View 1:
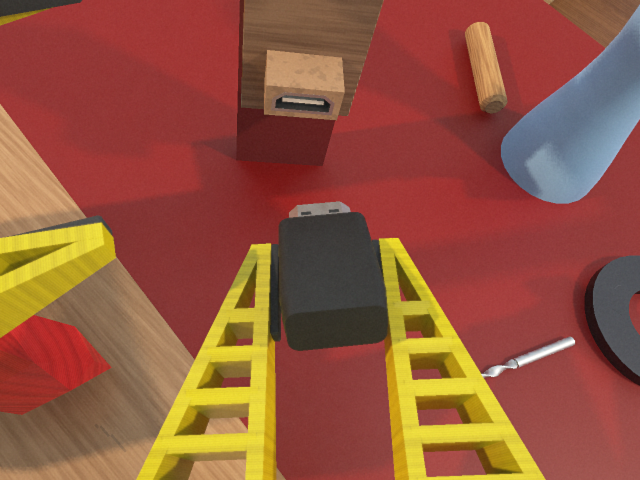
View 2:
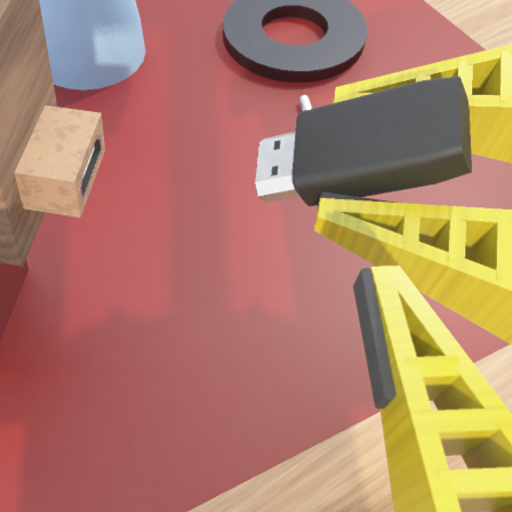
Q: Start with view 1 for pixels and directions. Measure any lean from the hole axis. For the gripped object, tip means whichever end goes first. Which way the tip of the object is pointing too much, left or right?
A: It points too much to the left.

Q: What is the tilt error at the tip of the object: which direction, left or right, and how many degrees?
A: Left, 3°

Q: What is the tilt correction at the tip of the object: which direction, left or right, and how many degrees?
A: Right, 3°

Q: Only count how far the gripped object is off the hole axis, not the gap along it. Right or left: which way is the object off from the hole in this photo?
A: It's off to the right.

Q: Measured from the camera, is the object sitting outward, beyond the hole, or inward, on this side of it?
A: Inward

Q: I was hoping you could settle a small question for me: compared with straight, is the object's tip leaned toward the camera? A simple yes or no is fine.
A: No

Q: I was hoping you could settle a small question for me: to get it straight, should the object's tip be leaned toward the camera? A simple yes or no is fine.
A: Yes

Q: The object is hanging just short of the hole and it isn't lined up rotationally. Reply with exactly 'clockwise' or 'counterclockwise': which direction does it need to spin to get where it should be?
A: clockwise

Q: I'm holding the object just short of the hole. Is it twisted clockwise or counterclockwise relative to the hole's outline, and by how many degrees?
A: Counterclockwise, 11 degrees.
